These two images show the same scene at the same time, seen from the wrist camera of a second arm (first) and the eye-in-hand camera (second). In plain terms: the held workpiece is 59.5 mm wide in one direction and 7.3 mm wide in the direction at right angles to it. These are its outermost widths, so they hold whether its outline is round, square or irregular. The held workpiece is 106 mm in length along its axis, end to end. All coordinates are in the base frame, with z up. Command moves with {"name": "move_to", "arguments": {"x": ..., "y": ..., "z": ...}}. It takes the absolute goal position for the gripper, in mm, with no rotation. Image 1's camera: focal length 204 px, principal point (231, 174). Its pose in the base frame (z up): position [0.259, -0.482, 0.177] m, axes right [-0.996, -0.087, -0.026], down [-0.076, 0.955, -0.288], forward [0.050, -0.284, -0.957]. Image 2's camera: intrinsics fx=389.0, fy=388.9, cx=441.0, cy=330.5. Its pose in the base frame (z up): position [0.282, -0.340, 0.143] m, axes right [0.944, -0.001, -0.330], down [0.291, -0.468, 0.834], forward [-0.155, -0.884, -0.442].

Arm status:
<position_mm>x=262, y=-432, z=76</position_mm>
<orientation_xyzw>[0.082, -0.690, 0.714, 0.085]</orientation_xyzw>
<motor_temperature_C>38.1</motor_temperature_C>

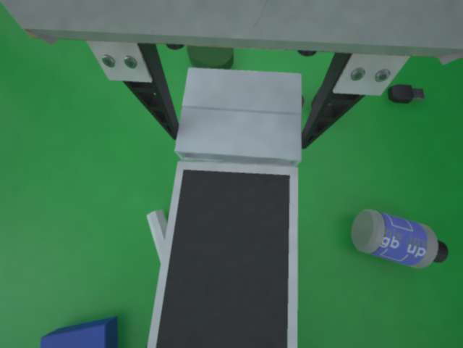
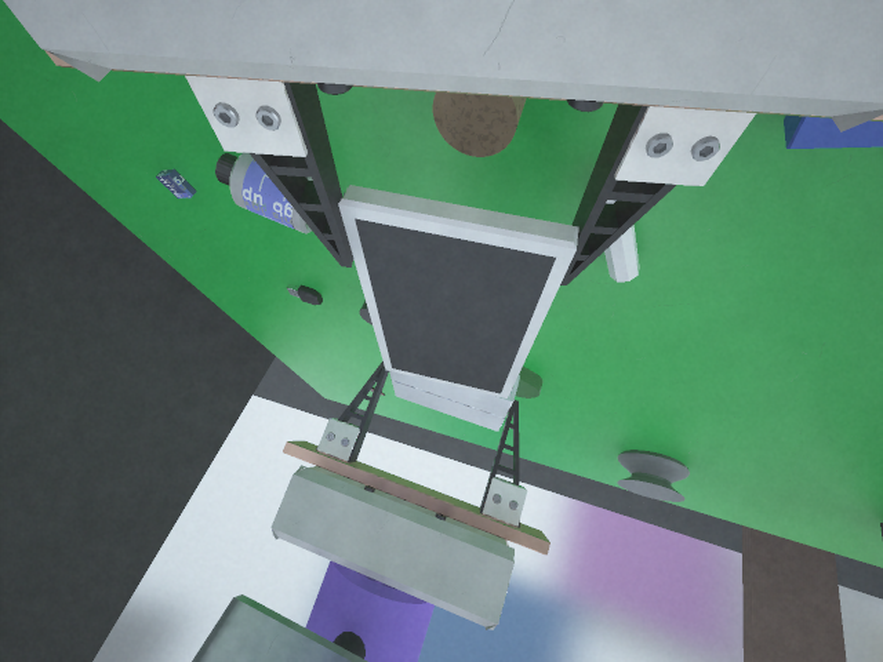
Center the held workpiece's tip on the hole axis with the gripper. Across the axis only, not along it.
{"name": "move_to", "arguments": {"x": 262, "y": -432, "z": 67}}
